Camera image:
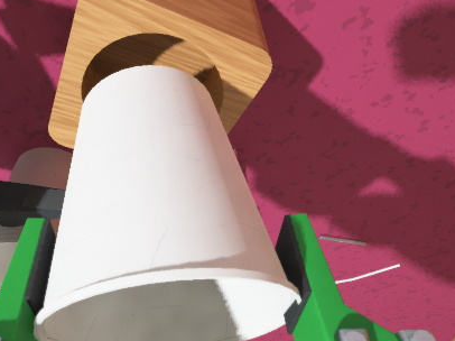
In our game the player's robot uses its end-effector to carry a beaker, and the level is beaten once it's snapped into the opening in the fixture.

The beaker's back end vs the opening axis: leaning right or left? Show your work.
Leading end at (148, 120)
50 mm back along its center line: (160, 237)
If it were straight, that would be at (146, 231)
The difference has a component of 15.1 px right
At about 3.25 px/mm, that's 15.1 / 3.25 = 4.6 mm
Its back end leans asin(4.6 / 50) = 5° that way, so its leading end points left
So: right
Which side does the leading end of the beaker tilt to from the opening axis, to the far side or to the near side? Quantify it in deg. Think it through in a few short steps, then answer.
If it were straight, the beaker would be seen about 41° from end-on
It's seen about 46° from end-on
Its back end leans 46 - 41 = 5° to the far side, so its leading end points to the near side
So: 5° to the near side
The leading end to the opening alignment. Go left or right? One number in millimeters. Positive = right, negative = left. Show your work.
Leading end at (148, 120), opening at (152, 99)
Gap along the axis ≈ 12.3 mm
Pushed straight in, it lands at (149, 99)
Its miss has a component of 3.9 px left
Scale that way ≈ 2.54 px/mm
Offset = 3.9 / 2.54 = 1.5 mm
So: 1.5
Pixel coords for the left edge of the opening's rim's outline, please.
(81, 97)
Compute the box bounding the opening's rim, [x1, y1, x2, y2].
[81, 32, 222, 150]
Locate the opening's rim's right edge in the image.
(222, 102)
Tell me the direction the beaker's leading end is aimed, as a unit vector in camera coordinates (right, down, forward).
[-0.11, -0.86, 0.51]
